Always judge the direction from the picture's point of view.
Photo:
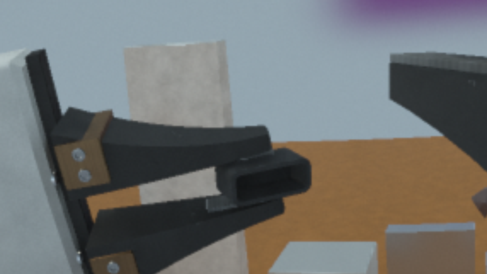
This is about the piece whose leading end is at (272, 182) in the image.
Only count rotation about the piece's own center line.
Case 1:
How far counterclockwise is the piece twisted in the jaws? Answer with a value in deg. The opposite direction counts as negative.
-9
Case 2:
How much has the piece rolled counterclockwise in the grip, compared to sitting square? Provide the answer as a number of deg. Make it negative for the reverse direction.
-9
